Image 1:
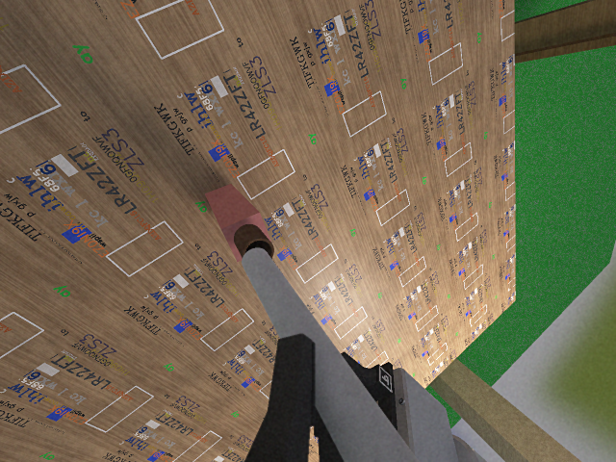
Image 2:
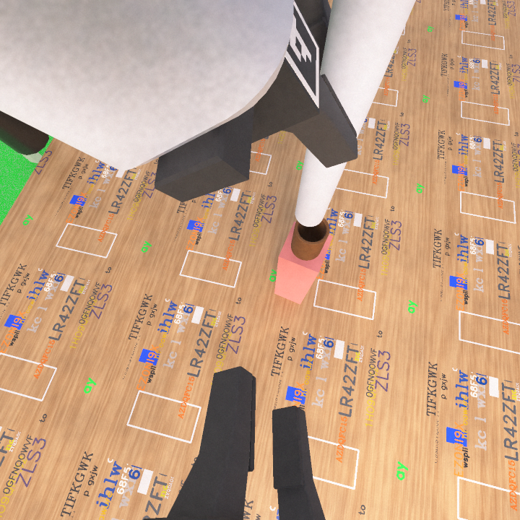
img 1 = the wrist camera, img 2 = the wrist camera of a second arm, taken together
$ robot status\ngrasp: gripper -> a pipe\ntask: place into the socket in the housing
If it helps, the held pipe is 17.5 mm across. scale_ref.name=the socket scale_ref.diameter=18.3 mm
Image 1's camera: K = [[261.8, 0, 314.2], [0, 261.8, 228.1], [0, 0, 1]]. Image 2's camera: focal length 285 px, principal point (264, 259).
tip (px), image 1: (255, 260)
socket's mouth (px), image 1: (258, 253)
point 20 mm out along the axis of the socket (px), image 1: (267, 266)
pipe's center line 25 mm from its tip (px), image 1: (268, 281)
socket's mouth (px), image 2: (312, 228)
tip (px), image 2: (309, 213)
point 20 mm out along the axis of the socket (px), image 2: (317, 213)
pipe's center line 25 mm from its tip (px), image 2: (315, 193)
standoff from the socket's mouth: 11 mm
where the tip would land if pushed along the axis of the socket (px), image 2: (306, 222)
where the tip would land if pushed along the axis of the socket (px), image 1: (250, 252)
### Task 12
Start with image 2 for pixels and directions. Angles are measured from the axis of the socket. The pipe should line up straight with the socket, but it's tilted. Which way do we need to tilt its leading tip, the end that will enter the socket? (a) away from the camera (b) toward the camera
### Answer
b
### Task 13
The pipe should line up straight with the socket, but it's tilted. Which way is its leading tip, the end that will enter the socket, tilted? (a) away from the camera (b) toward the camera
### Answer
a
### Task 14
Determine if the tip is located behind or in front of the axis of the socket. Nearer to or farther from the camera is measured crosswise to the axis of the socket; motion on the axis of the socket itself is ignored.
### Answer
behind
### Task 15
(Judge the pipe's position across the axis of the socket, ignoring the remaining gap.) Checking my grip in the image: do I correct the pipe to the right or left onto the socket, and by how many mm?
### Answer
Right, 4 mm
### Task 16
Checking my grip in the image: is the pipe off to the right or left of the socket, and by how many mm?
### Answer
Left, 4 mm
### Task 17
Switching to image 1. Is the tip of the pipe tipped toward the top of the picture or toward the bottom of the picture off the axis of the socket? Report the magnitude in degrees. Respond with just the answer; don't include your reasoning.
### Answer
4° up
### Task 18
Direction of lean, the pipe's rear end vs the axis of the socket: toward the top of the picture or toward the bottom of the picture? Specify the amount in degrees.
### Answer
4° down
